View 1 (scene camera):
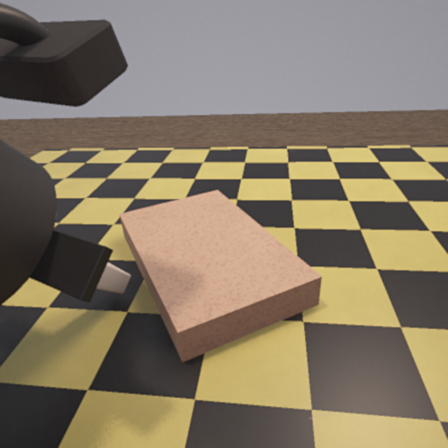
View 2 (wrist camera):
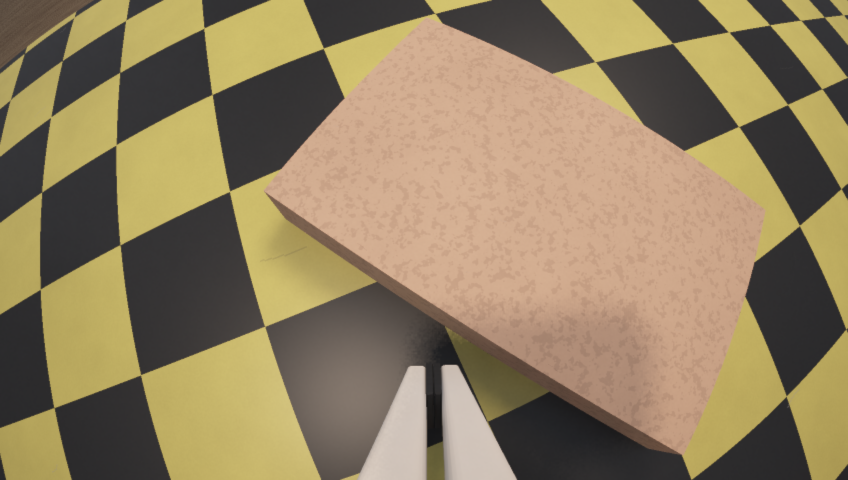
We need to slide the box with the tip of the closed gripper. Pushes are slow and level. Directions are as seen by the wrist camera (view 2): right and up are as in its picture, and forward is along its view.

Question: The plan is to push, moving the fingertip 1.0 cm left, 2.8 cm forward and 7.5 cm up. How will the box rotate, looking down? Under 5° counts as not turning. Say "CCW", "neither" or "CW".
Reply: CW

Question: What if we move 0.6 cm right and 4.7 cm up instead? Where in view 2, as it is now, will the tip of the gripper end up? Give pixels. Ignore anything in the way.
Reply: (454, 228)
